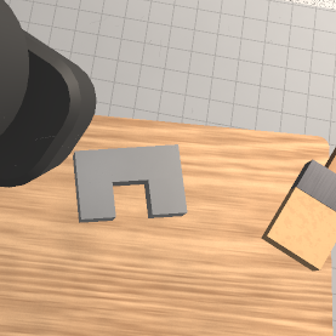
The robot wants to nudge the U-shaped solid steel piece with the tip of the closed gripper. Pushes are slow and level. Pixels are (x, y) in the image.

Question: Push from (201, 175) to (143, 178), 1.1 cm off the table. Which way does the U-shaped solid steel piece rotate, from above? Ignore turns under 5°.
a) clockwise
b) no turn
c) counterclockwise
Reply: b
